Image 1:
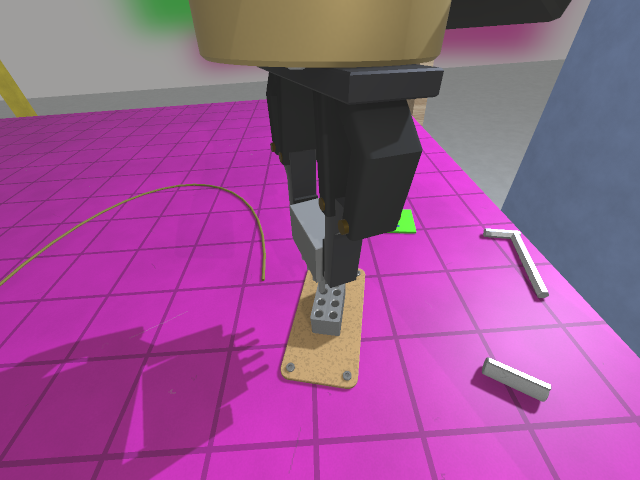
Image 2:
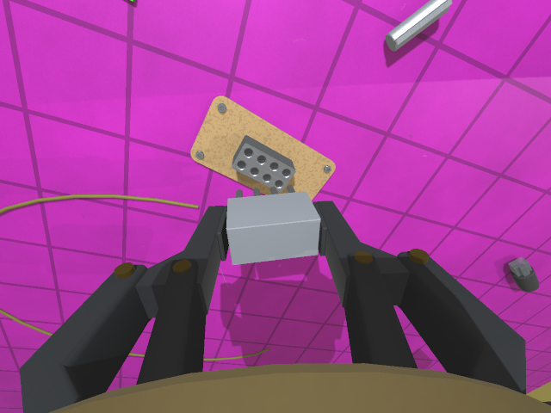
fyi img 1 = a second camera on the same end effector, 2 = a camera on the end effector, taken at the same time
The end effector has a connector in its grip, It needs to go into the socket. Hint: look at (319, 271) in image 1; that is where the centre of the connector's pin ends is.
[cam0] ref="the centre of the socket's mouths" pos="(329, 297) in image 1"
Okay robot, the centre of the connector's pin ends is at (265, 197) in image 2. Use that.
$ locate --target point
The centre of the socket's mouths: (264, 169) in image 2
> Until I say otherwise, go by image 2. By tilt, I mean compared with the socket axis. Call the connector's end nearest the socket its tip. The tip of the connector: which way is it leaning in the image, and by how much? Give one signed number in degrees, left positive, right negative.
3°
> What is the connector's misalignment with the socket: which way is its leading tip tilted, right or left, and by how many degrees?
Left, 3 degrees
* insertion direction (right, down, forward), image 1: [0.06, 0.76, 0.65]
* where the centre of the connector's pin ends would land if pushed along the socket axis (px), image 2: (263, 176)
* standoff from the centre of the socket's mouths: 2.32 cm
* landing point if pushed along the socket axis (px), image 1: (321, 298)
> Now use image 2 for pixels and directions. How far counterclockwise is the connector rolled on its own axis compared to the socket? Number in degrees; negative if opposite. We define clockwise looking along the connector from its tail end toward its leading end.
33
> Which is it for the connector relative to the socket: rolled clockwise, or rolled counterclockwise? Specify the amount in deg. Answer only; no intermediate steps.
33° counterclockwise
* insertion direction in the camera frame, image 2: [-0.08, -0.54, 0.84]
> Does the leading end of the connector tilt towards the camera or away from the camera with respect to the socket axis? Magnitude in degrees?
1° away
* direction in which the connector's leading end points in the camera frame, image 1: [0.01, 0.73, 0.68]
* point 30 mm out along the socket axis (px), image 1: (326, 260)
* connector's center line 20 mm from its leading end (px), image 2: (270, 220)
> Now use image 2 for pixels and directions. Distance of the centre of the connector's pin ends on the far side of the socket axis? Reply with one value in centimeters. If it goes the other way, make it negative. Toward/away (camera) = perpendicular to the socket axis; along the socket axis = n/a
0.42
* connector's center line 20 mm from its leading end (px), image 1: (319, 243)
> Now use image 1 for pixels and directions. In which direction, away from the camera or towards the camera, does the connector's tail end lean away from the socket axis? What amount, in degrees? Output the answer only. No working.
2° towards
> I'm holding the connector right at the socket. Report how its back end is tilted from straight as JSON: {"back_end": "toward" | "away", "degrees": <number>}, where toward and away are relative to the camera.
{"back_end": "toward", "degrees": 2}
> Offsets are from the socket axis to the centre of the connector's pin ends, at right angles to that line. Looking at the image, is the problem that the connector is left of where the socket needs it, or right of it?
It's left of it.
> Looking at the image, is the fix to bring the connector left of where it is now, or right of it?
The fix is to bring it right.
